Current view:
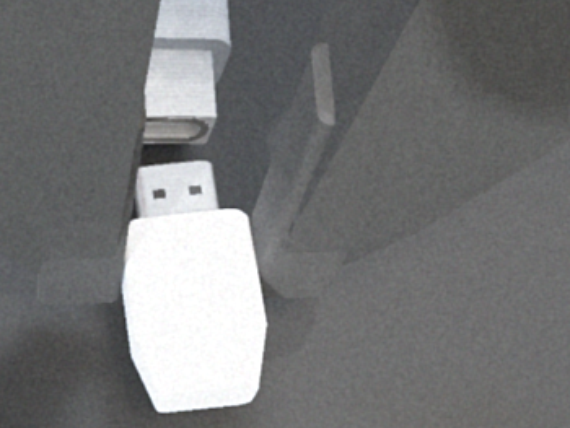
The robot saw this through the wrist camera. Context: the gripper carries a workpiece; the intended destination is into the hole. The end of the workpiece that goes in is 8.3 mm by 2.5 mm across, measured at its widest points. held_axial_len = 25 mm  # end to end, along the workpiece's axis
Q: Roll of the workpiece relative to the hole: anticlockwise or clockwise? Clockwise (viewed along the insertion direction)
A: anticlockwise
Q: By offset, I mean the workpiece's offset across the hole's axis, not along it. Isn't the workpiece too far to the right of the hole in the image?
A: Yes
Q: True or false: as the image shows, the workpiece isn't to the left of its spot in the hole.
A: True
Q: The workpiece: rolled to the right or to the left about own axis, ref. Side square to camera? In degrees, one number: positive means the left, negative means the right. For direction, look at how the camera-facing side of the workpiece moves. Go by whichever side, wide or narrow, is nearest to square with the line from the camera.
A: -10
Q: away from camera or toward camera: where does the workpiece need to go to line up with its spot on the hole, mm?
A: away from camera, 4.6 mm
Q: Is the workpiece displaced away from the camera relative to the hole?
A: No
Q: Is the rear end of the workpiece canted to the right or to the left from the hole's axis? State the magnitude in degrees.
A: right, 5°
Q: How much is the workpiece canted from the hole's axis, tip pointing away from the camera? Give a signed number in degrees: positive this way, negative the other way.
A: -1
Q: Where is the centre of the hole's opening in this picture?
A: (159, 129)
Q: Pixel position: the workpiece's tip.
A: (171, 168)
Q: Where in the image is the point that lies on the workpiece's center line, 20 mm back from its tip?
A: (199, 351)
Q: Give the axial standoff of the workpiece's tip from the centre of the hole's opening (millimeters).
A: 7.4 mm
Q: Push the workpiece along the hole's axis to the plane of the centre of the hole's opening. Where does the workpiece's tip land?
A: (167, 105)
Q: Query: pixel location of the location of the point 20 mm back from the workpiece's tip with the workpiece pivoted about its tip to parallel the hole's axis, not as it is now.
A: (182, 352)
